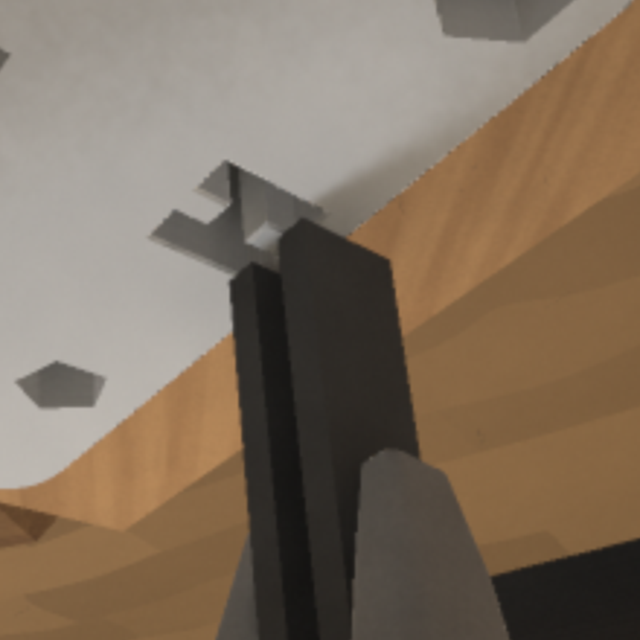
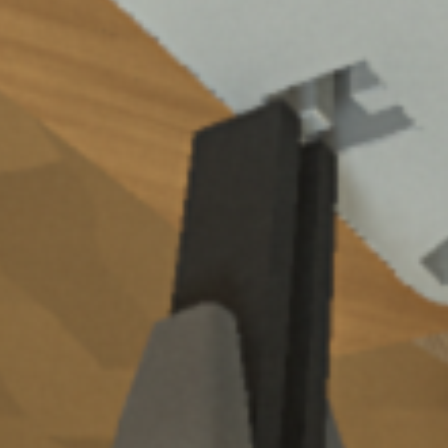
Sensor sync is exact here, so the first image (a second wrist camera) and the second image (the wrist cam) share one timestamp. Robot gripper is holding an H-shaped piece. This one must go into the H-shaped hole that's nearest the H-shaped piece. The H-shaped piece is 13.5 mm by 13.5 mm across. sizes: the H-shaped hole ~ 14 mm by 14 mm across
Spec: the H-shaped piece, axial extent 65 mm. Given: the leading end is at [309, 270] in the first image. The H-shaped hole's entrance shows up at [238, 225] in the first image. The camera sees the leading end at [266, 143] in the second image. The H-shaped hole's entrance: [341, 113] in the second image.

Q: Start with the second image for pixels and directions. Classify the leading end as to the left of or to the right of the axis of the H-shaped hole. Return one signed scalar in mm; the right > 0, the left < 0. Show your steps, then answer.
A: Leading end at [266, 143], H-shaped hole at [341, 113]
Gap along the axis ≈ 1.2 mm
Pushed straight in, it lands at [267, 136]
Its miss has a component of 72.4 px to the left
Scale that way ≈ 7.9 px/mm
Offset = 72.4 / 7.9 = 9.2 mm
So: -9.2
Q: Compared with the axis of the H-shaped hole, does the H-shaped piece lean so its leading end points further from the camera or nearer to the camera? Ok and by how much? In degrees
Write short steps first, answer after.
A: Leading end at [266, 143]
30 mm back along its center line: [248, 351]
If it were straight, that would be at [248, 351]
The difference has a component of 0.0 px further from the camera
At about 3.92 px/mm, that's 0.0 / 3.92 = 0.0 mm
Its rear end leans asin(0.0 / 30) = 0° that way
So: 0°
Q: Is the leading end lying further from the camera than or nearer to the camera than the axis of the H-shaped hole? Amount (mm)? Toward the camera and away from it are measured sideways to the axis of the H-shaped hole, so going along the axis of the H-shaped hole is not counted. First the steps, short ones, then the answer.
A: The second image: leading end at [266, 143], H-shaped hole at [341, 113]
The first image: leading end at [309, 270], H-shaped hole at [238, 225]
Let g be the gap along the axis, d the offset away from the second image's camera, and s the offset to the right in the second image
s ≈ -9.2 mm
In the second image it looks 4.3 mm out along the axis: 0.77 g + 0.64 d + 0.03 s = 4.3
In the first image it looks 7.8 mm across the axis (right is positive): 0.97 d - 0.26 s = 7.8
Solving: g = 1.3 mm, d = 5.6 mm
So: 5.6 mm further
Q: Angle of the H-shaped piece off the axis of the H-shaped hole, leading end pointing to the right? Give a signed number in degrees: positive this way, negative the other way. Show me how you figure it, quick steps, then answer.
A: Leading end at [266, 143]
30 mm back along its center line: [248, 351]
If it were straight, that would be at [248, 351]
The difference has a component of 0.0 px to the right
At about 8.75 px/mm, that's 0.0 / 8.75 = 0.0 mm
Its rear end leans asin(0.0 / 30) = 0° that way
So: 0
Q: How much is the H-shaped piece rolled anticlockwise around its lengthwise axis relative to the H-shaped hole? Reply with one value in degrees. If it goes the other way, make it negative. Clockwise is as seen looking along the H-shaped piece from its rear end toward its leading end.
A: 0
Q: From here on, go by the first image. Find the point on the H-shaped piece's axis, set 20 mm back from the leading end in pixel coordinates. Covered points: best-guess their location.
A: [326, 419]
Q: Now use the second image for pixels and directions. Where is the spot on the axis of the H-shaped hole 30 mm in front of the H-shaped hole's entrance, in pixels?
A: [332, 324]
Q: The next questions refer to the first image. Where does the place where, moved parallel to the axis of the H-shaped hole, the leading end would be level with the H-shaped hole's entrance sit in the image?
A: [308, 262]
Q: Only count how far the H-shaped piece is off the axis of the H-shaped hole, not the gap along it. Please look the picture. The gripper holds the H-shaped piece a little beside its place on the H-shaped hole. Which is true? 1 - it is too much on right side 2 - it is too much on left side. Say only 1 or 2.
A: 1
